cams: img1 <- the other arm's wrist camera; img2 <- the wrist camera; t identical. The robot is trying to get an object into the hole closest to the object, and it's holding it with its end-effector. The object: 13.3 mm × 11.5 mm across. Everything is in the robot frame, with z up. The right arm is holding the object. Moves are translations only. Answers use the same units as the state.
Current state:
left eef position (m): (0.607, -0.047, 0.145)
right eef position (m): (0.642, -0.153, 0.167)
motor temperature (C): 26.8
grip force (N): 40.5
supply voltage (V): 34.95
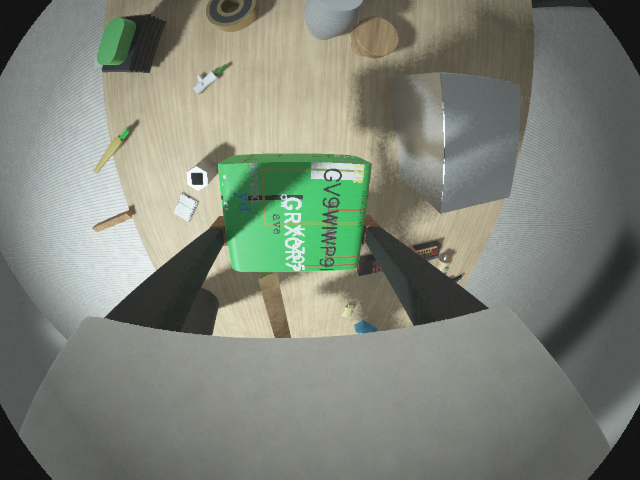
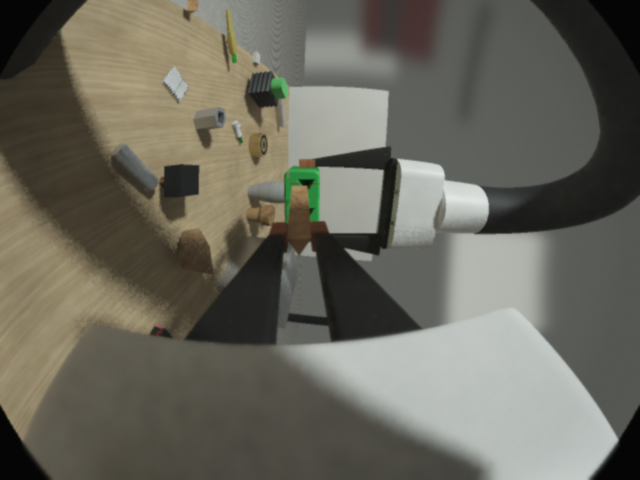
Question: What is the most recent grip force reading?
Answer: 40.5 N

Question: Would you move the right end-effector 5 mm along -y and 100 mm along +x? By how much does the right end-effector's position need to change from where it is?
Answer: (0.100, -0.005, 0.000)
